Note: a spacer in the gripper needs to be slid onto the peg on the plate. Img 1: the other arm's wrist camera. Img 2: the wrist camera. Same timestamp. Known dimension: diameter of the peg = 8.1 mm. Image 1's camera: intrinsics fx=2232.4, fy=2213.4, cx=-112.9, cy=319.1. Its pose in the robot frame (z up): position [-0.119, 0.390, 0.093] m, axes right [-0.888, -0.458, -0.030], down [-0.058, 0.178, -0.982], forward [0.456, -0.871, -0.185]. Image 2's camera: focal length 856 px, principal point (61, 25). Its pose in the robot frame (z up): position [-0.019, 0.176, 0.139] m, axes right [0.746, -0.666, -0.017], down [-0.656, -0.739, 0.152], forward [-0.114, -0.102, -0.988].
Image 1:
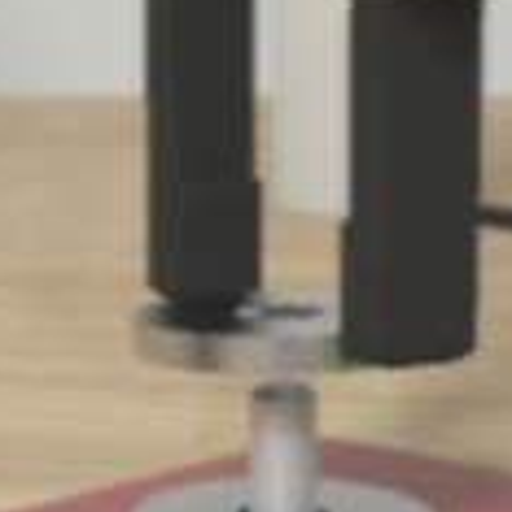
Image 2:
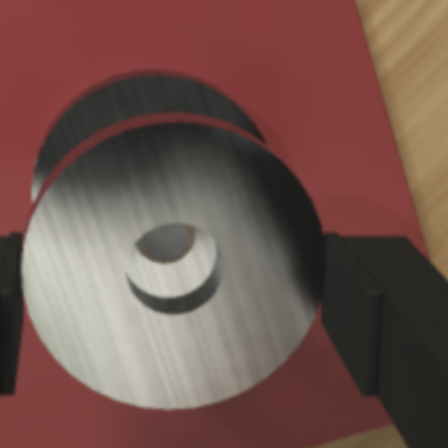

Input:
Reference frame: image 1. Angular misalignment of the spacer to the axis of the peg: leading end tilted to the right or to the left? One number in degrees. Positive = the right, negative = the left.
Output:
1
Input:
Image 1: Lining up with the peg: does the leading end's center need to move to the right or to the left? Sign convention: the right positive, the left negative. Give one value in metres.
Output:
-0.0001
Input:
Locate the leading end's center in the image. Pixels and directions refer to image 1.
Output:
(284, 348)
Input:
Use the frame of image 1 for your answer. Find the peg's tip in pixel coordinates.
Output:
(283, 385)
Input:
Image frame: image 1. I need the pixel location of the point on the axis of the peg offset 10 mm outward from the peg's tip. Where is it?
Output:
(283, 304)
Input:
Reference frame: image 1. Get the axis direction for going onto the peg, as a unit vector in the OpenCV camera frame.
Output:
[0.03, 0.98, 0.18]
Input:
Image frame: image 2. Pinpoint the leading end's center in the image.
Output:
(169, 253)
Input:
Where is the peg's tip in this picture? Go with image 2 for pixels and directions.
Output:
(165, 238)
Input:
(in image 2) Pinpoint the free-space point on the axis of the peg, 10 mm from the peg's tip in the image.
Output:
(174, 272)
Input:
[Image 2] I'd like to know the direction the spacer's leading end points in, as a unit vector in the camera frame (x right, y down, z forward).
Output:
[-0.02, -0.15, 0.99]
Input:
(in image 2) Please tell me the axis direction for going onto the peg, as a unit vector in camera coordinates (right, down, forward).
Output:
[0.02, -0.15, 0.99]
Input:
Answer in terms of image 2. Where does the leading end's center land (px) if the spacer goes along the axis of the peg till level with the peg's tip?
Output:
(165, 239)
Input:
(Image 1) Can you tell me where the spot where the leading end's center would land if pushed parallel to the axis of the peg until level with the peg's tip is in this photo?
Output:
(284, 385)
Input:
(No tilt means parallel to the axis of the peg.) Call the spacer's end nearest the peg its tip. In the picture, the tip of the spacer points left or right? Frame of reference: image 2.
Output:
left
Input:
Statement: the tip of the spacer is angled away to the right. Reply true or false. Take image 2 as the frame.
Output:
false
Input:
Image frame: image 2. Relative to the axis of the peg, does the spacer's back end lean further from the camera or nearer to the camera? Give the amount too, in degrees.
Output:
further, 1°
